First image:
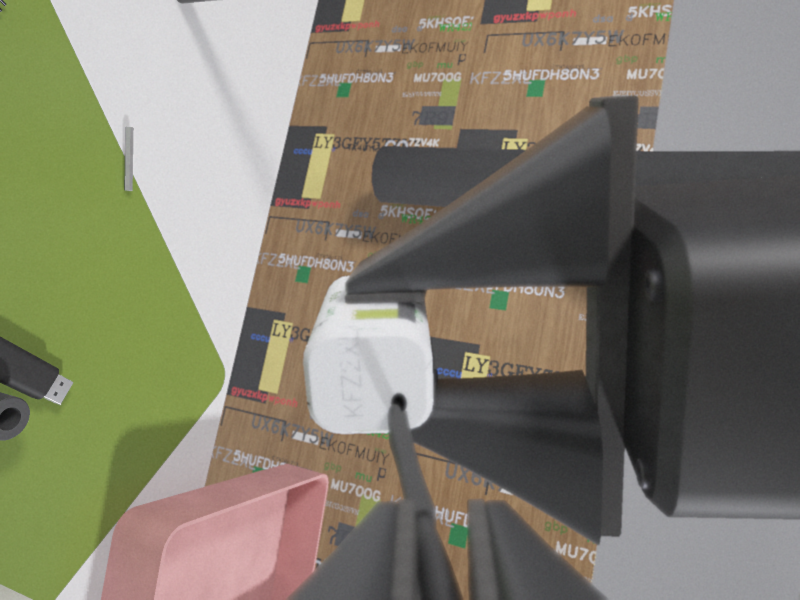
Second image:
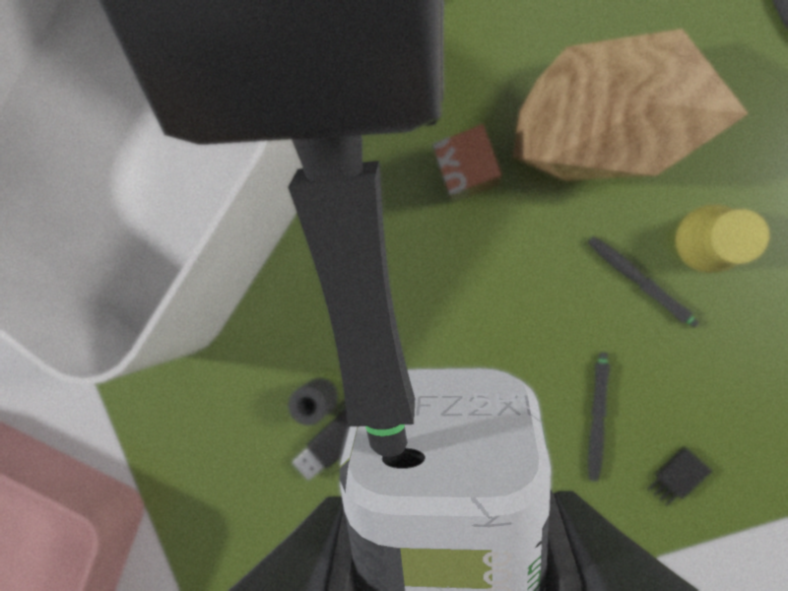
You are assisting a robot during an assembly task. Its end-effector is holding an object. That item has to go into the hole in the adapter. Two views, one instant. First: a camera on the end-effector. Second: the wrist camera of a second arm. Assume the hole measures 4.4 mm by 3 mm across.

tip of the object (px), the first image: [394, 411]
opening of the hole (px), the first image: [399, 403]
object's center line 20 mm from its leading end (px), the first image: [411, 482]
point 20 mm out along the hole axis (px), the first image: [398, 470]
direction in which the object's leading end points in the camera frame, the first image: [-0.14, -0.35, 0.93]
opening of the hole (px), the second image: [403, 458]
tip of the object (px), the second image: [389, 449]
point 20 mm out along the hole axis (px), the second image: [384, 275]
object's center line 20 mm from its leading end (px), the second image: [356, 284]
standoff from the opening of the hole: 0.3 mm
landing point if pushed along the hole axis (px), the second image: [390, 451]
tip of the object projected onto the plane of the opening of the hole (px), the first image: [394, 410]
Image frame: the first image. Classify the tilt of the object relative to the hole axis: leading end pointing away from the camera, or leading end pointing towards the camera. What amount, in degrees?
1.3° towards
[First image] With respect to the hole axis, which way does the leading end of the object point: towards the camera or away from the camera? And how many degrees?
1.3° towards
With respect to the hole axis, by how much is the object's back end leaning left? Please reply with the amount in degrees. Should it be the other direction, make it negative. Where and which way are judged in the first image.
-8.3
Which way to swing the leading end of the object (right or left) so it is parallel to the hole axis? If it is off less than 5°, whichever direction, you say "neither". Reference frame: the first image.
right
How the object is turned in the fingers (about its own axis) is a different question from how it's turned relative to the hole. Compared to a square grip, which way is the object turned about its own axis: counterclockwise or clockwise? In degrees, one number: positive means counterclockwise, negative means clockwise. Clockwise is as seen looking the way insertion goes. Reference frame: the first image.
-0.2
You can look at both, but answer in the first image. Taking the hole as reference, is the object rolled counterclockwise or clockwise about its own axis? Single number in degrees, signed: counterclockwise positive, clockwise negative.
0.8
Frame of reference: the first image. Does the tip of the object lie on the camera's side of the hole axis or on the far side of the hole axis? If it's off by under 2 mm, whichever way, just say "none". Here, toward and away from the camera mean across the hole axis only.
none
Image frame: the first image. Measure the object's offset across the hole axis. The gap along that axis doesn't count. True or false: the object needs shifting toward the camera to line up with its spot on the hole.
True
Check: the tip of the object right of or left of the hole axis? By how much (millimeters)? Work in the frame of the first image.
0.9 mm left
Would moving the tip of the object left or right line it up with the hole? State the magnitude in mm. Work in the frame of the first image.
0.9 mm right
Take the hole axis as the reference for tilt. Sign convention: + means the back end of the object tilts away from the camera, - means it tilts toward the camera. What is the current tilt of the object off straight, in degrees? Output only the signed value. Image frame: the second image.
-7.8
